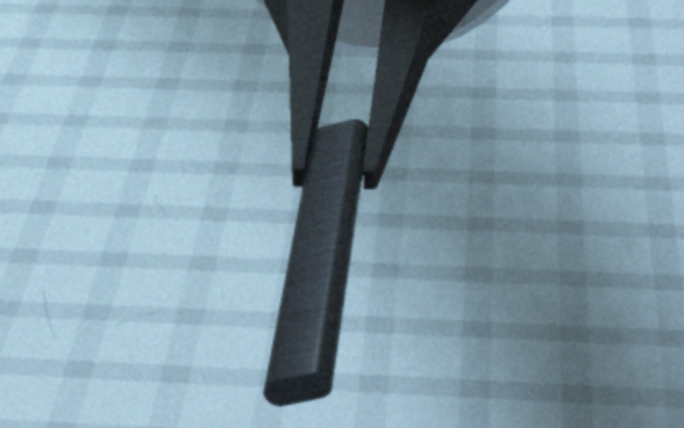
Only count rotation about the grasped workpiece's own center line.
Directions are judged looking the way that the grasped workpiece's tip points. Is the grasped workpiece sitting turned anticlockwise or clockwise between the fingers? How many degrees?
clockwise, 18 degrees

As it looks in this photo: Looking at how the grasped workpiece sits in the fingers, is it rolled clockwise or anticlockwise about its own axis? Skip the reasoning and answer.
anticlockwise

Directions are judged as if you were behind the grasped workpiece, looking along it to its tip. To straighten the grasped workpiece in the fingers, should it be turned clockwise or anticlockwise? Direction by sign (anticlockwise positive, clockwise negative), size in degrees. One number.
18
